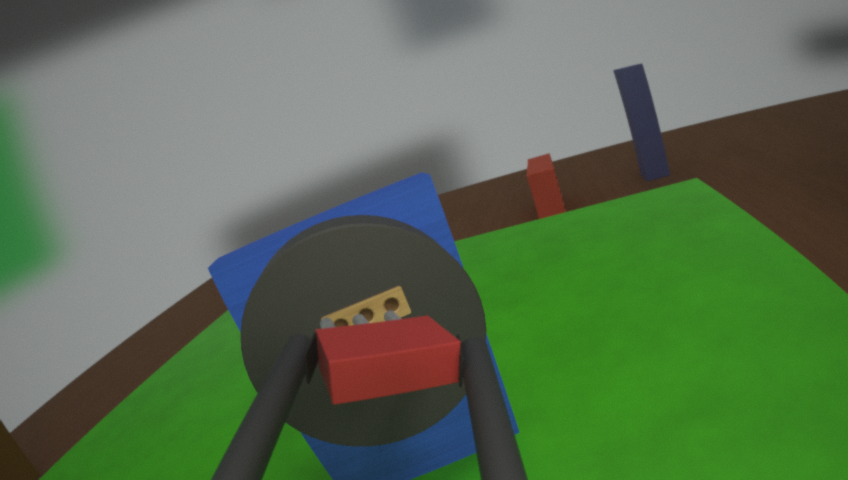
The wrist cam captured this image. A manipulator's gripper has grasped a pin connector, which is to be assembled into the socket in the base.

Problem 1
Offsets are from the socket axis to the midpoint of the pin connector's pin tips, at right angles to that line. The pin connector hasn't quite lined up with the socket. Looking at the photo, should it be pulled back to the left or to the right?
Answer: It should be pulled back to the right.

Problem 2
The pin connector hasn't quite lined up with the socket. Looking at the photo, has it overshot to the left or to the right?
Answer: It has overshot to the left.

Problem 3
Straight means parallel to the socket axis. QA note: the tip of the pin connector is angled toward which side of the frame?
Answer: Left

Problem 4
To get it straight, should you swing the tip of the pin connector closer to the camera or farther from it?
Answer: closer

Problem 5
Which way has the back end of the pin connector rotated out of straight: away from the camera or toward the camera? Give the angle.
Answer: Toward the camera, 2°

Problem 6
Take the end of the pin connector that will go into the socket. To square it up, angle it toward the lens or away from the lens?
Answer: Toward the lens

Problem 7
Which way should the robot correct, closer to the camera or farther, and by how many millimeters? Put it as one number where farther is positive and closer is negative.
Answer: +10.0 mm

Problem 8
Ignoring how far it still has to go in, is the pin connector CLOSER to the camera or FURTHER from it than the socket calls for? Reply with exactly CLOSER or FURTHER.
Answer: CLOSER

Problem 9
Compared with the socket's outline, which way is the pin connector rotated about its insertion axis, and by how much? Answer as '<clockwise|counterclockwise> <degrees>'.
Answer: clockwise 21
